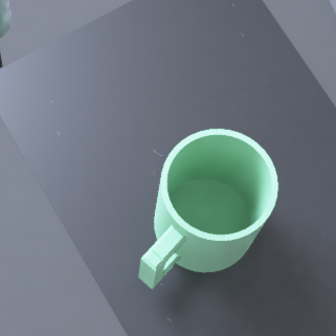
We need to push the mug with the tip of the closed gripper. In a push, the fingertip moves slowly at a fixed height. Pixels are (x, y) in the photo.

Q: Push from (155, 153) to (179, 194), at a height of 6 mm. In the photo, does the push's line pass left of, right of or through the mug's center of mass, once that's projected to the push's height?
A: Through it

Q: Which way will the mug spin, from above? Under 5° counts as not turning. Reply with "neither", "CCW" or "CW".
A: neither
